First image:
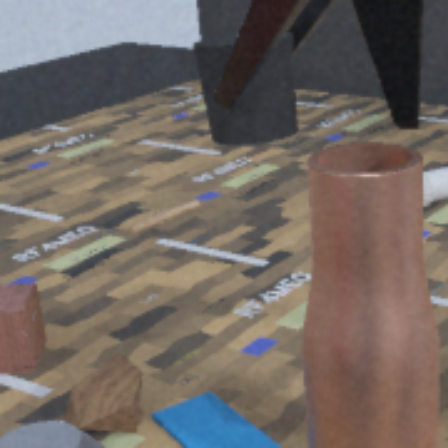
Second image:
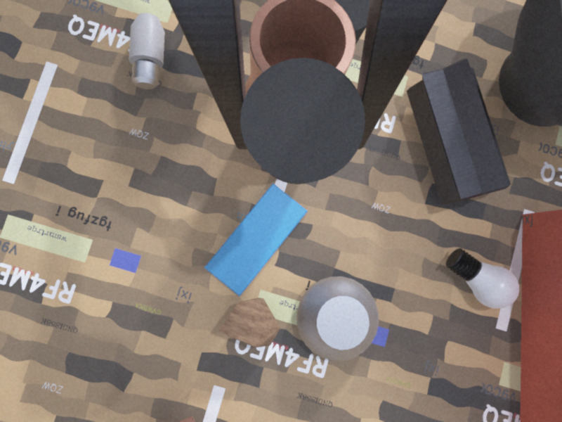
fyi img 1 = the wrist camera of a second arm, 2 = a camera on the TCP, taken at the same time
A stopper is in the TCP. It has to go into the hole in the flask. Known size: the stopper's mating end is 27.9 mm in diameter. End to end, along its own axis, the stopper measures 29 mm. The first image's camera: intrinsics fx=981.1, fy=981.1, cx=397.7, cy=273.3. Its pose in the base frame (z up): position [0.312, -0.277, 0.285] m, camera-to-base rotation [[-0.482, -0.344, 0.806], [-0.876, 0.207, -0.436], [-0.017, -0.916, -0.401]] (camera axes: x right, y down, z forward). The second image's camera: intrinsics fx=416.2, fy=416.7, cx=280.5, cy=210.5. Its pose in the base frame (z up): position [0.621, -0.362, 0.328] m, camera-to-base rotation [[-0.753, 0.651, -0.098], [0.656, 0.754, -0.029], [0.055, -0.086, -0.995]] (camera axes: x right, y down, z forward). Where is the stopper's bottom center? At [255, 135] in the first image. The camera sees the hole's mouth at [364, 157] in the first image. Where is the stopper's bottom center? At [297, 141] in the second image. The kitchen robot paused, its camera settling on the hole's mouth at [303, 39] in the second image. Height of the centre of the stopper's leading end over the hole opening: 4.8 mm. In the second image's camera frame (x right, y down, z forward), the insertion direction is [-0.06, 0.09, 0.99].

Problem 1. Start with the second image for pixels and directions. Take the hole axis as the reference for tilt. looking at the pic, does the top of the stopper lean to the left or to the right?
left
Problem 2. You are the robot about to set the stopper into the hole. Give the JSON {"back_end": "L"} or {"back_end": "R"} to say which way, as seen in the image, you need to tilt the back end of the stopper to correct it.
{"back_end": "R"}
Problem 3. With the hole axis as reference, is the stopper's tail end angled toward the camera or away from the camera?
toward
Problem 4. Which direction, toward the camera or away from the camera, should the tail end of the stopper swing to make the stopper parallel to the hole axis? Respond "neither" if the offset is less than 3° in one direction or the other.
away
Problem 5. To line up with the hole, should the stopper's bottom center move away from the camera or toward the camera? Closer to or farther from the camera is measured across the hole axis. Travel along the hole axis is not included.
away
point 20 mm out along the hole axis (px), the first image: [362, 91]
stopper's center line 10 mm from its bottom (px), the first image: [251, 103]
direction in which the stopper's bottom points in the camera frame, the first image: [0.09, 0.94, 0.33]
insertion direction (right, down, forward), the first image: [0.02, 0.92, 0.40]
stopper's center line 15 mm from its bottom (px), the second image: [299, 131]
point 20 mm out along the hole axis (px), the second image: [310, 3]
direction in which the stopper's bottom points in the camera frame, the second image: [0.00, 0.00, 1.00]
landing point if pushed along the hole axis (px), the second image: [296, 145]
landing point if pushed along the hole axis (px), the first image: [256, 150]
